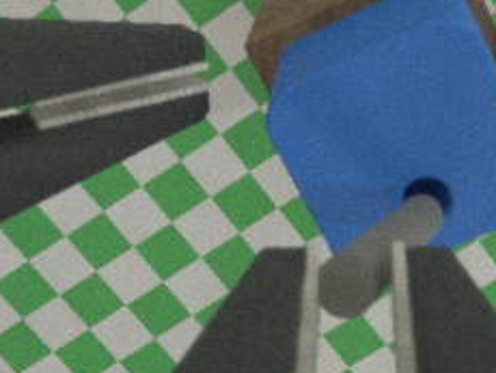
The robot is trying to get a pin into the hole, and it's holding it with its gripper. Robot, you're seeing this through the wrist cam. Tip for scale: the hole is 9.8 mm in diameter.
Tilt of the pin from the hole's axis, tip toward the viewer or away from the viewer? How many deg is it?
away, 20°

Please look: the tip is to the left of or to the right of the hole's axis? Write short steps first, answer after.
Tip at (421, 216), hole at (426, 201)
Gap along the axis ≈ 6.9 mm
Pushed straight in, it lands at (419, 199)
Its miss has a component of 6.5 px to the left
Scale that way ≈ 5.08 px/mm
Offset = 6.5 / 5.08 = 1.3 mm
So: left

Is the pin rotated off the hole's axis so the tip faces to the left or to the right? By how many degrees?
right, 10°

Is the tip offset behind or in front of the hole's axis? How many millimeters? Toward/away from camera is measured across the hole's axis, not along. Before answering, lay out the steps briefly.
Tip at (421, 216), hole at (426, 201)
Gap along the axis ≈ 6.9 mm
Pushed straight in, it lands at (419, 199)
Its miss has a component of 3.0 px toward the viewer
Scale that way ≈ 4.61 px/mm
Offset = 3.0 / 4.61 = 0.7 mm
So: in front, 0.7 mm

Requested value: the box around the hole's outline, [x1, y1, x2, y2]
[401, 179, 451, 223]

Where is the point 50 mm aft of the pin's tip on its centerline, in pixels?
(361, 271)

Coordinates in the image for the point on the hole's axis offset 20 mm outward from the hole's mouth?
(434, 253)

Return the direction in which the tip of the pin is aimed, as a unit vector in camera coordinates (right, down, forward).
[0.21, 0.04, 0.98]
